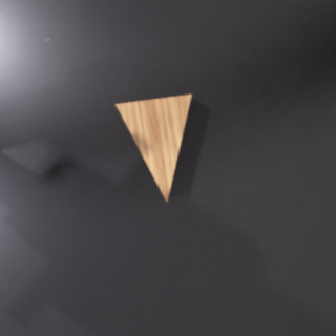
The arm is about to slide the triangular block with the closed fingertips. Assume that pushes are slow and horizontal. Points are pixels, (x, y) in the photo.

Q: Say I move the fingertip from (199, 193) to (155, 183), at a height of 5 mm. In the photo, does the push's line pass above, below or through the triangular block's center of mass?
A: Below it

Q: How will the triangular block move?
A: It slides, and turns clockwise by about 30° (seen from above).
